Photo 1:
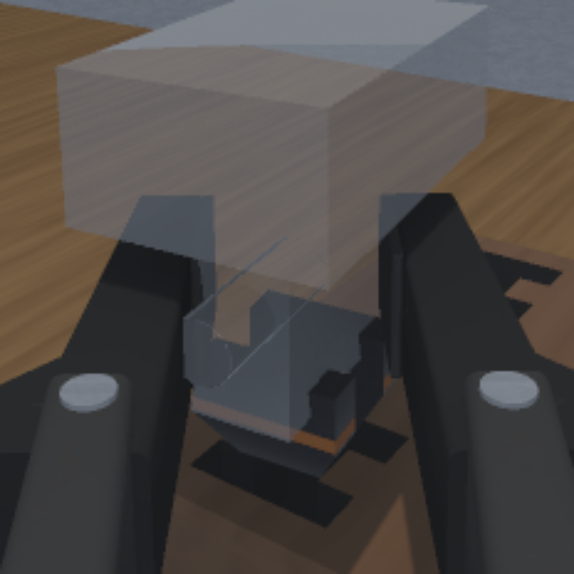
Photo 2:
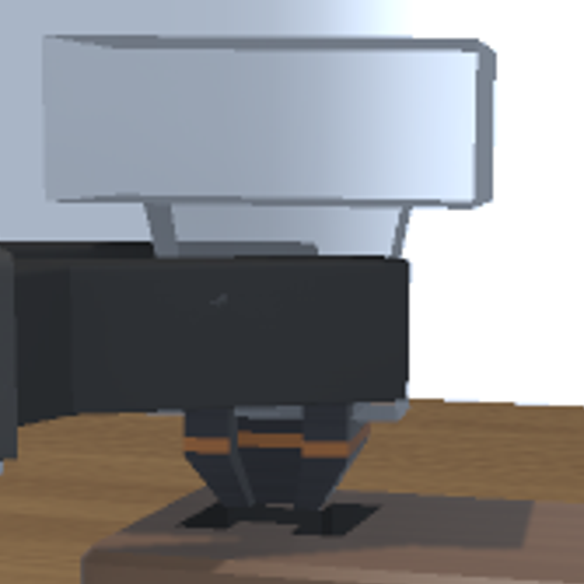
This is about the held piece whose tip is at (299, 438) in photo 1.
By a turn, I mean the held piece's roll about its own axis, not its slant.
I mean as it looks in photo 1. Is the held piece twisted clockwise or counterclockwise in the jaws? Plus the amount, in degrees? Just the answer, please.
clockwise, 28 deg
